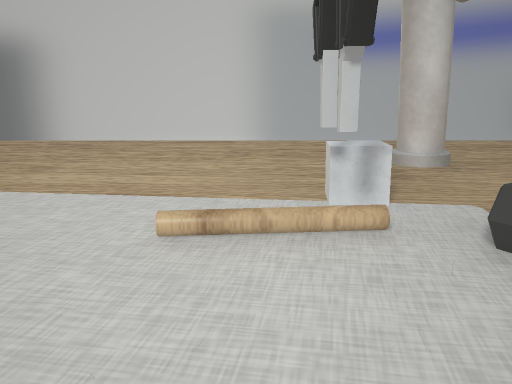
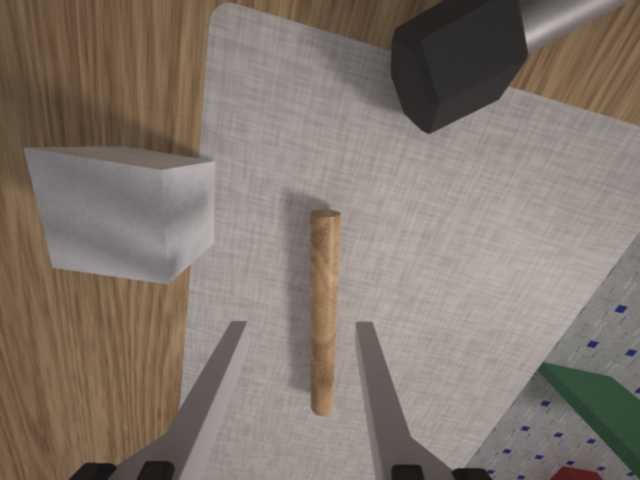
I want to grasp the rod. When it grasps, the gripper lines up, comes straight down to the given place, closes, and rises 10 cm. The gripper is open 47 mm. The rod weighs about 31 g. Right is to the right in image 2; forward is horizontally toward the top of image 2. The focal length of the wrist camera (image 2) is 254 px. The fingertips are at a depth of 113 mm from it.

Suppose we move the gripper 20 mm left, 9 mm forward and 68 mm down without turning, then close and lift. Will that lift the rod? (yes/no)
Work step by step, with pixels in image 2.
Open fingertips: (246, 252) and (315, 251)
Their height above the table: 9 mm
Way in: a finger hits the rod at (324, 248).
Answer: no

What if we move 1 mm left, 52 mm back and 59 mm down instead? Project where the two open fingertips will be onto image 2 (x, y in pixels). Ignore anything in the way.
(277, 333) and (341, 333)

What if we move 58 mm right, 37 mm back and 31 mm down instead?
(364, 346) and (442, 347)
